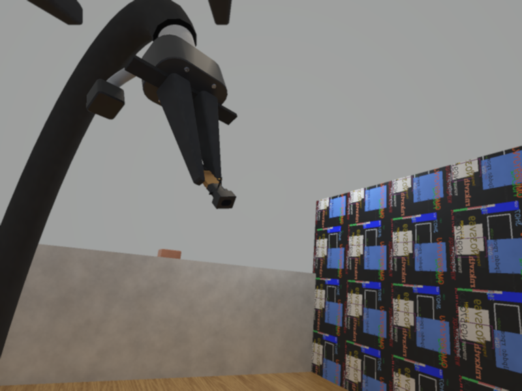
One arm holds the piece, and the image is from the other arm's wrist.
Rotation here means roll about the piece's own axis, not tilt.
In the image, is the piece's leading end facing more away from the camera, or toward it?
Toward
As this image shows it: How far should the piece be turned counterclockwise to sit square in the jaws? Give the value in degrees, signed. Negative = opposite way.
-17
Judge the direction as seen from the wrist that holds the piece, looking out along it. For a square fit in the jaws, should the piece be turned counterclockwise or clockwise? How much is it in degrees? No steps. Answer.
17° counterclockwise
